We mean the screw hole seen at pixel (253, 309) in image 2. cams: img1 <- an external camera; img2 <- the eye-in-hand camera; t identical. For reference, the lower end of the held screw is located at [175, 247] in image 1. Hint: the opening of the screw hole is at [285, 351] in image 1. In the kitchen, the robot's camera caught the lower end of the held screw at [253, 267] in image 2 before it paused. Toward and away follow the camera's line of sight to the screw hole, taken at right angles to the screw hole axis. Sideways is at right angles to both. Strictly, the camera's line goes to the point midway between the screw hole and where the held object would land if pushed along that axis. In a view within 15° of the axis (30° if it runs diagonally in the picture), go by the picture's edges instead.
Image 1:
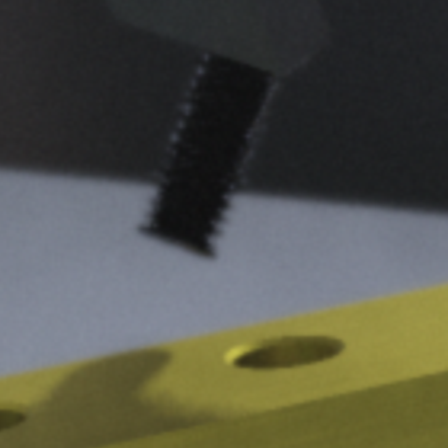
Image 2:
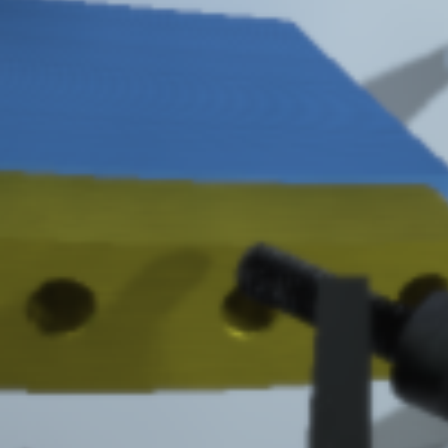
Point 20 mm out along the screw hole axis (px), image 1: [260, 123]
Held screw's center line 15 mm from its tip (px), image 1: [232, 88]
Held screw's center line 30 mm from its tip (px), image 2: [437, 351]
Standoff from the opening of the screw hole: 8.1 mm
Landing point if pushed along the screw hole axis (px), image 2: [236, 239]
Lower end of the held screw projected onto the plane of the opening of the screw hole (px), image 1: [185, 334]
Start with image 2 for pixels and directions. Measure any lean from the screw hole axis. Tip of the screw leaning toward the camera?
Yes
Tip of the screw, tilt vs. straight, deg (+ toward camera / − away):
14.0°
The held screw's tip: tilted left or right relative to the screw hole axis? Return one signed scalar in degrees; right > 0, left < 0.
-27.2
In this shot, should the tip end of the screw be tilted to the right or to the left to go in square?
It should be tilted to the right.
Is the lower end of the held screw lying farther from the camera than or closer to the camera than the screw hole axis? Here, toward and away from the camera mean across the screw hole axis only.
Closer
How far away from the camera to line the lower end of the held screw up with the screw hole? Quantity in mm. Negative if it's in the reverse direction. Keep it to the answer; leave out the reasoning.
+12.6
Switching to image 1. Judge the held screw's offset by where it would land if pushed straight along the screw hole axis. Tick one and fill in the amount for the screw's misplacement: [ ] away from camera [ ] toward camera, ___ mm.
Away from camera, 9.8 mm
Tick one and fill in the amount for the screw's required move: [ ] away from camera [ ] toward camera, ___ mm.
Toward camera, 9.8 mm
